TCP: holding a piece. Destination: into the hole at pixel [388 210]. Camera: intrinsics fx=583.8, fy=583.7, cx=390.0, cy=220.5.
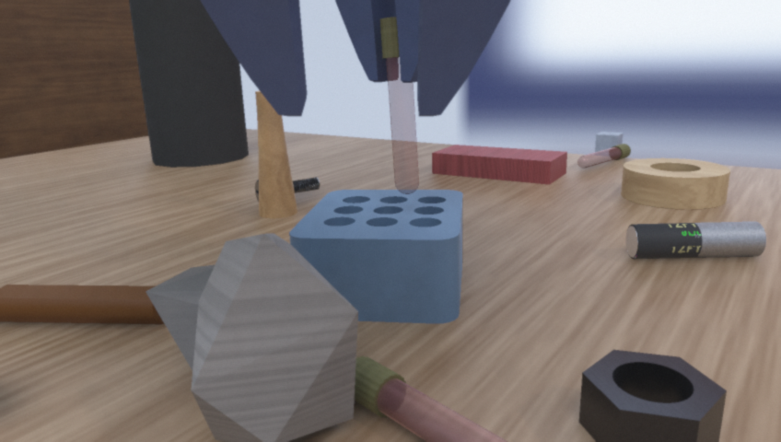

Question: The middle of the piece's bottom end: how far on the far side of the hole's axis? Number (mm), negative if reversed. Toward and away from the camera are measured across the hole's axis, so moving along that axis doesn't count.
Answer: -4.2
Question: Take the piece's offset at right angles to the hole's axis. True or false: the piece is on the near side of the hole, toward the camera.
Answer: True
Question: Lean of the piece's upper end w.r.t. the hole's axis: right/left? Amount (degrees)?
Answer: Left, 2 degrees
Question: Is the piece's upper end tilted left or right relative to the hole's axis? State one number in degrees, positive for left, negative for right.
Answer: 2
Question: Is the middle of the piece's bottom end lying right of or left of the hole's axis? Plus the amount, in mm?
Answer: Right, 7.3 mm
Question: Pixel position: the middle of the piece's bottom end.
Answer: [407, 193]
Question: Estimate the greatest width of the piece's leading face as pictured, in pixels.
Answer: 11 px
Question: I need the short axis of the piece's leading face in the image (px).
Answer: 2 px
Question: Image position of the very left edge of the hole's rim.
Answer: [373, 210]
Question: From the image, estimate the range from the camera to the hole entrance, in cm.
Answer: 21.7 cm
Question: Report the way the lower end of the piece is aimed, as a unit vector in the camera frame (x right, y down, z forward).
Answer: [0.07, 0.96, 0.25]
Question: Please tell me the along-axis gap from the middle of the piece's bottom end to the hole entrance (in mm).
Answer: 7.1 mm
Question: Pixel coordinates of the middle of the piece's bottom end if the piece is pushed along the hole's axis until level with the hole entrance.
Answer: [408, 212]
